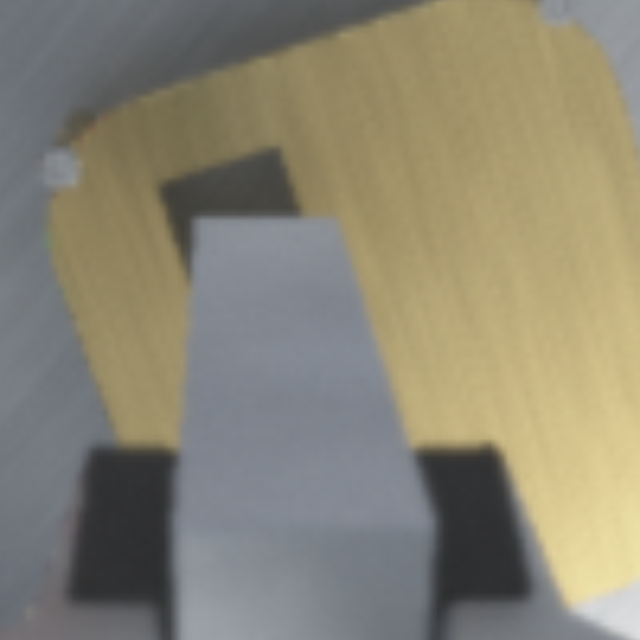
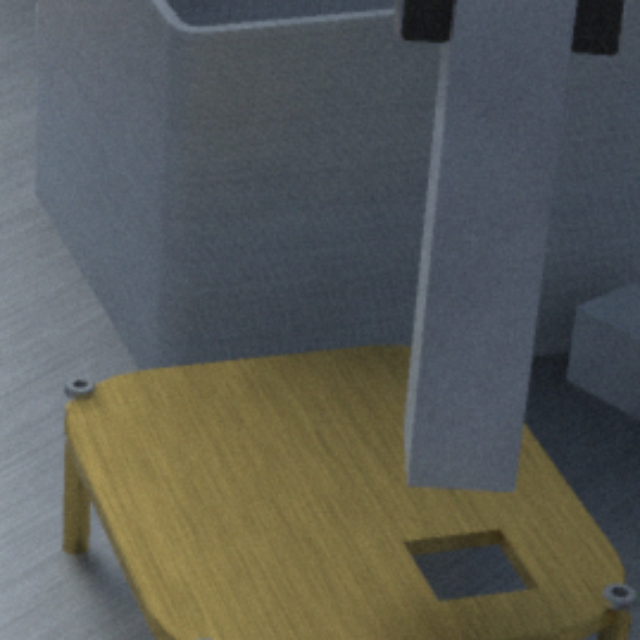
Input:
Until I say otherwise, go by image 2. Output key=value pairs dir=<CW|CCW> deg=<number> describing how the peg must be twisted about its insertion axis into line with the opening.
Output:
dir=CCW deg=18

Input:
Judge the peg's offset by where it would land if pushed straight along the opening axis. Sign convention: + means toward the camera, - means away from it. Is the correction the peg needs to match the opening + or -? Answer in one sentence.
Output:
The correction is +.

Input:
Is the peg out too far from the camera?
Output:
Yes

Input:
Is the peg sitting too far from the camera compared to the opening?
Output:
Yes

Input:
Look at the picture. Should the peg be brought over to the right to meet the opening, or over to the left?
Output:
right

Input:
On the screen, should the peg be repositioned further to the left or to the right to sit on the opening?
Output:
It should be repositioned further to the right.

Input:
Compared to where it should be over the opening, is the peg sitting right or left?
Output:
left
